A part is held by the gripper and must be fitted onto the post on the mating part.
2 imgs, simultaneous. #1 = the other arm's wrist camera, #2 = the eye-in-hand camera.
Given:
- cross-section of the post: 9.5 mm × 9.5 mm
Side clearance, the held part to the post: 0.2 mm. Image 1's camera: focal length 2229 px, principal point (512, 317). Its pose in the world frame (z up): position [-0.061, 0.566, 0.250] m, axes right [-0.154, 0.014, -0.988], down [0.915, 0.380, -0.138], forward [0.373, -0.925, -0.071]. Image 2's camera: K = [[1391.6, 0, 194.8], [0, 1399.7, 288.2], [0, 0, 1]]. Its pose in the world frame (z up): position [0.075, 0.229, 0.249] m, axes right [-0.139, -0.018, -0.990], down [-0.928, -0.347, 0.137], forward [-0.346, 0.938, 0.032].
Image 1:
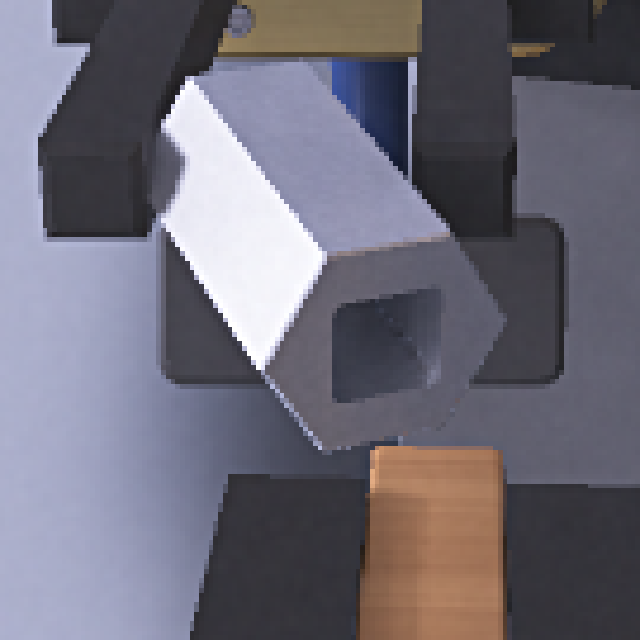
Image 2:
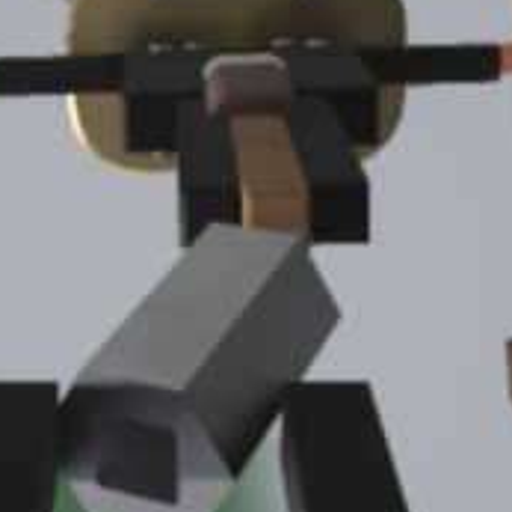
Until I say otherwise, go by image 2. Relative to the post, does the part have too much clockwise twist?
Yes.
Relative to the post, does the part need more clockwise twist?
No.
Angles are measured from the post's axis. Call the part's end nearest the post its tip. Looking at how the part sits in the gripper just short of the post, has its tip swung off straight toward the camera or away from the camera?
Its tip has swung 5.8° toward the camera.
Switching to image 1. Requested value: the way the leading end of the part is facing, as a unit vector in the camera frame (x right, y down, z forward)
[0.42, 0.49, -0.76]
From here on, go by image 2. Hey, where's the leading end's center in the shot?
(256, 298)
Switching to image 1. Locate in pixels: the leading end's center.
(387, 345)
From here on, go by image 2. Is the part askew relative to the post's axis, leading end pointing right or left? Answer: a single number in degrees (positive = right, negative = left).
25.8
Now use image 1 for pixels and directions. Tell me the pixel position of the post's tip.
(436, 502)
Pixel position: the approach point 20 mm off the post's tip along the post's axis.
(439, 396)
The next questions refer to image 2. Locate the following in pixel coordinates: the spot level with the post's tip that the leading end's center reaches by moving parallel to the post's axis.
(246, 236)
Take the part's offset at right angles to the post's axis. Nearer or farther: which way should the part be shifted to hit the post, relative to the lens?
Nearer
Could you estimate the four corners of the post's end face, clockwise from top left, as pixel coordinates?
(249, 198), (305, 197), (305, 251), (250, 252)
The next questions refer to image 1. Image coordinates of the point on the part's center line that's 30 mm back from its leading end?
(268, 187)
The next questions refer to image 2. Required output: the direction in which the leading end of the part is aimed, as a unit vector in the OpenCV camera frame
[0.39, -0.46, 0.79]
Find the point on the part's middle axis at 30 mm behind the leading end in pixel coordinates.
(158, 428)
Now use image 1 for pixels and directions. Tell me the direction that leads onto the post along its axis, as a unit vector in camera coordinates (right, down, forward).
[0.02, 0.35, -0.93]
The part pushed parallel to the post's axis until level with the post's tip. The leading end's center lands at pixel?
(374, 481)
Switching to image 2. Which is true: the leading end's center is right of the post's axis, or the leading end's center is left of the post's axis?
Left
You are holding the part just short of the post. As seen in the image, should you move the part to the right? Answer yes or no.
Yes
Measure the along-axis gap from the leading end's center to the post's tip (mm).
27.0 mm
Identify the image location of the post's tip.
(278, 225)
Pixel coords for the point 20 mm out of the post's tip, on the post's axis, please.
(288, 268)
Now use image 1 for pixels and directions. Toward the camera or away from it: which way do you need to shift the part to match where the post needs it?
Away
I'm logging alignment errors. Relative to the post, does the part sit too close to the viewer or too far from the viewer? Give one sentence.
It sits too close to the viewer.
